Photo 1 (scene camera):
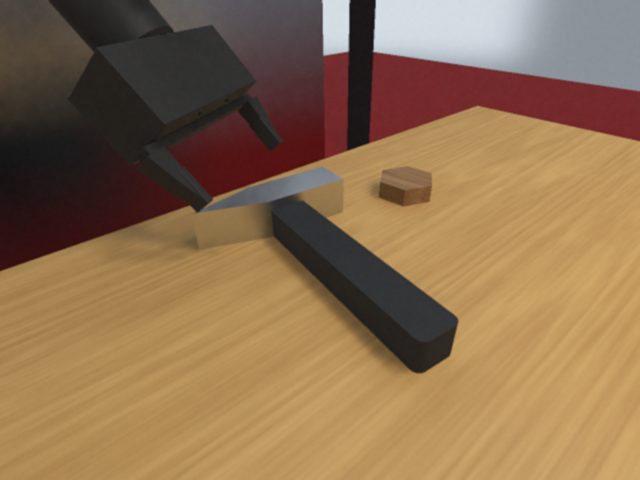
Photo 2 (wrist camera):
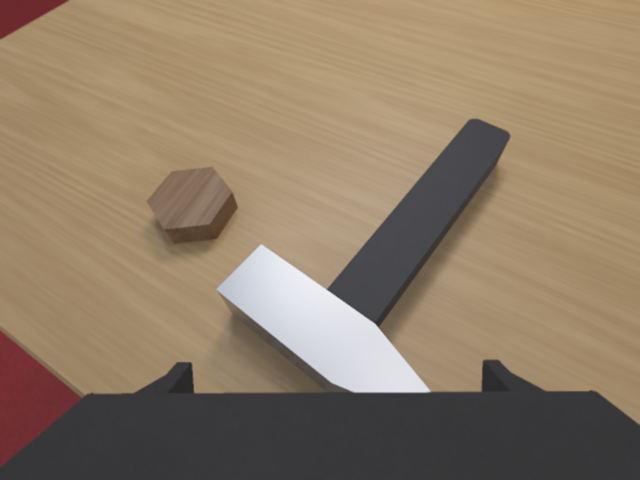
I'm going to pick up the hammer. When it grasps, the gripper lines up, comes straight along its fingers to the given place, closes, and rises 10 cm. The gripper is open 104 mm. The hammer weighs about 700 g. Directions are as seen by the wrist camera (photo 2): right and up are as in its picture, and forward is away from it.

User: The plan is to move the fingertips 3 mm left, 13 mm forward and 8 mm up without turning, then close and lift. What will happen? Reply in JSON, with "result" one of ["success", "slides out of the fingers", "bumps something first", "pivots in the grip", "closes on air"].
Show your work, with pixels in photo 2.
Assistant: Open fingertips: (197, 348) and (458, 346)
Their height above the table: 35 mm
Way in: clear.
Between the pads: nothing. They close 2 mm short of it.
Answer: {"result": "closes on air"}

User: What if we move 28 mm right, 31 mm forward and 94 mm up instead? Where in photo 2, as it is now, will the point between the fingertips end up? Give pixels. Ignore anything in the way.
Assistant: (395, 141)

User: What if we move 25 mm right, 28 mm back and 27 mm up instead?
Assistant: (425, 319)

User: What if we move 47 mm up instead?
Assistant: (335, 247)

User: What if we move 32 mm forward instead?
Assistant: (332, 352)

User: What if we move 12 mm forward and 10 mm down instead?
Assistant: (334, 391)

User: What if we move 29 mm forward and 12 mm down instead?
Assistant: (333, 382)

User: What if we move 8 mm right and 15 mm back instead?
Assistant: (362, 394)
